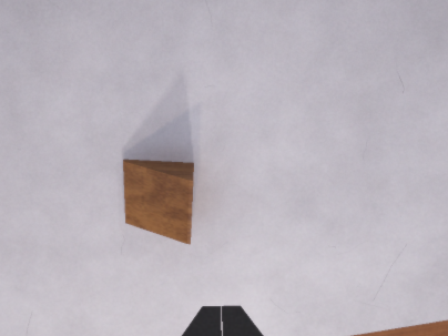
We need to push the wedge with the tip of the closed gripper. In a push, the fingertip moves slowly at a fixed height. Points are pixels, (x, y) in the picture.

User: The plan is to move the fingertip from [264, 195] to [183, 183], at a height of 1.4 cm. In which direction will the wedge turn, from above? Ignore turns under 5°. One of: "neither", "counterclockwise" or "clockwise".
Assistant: counterclockwise

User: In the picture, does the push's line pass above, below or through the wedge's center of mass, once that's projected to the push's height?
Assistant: Above it

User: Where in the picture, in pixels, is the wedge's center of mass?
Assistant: [167, 199]

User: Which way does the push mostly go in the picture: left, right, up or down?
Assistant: left
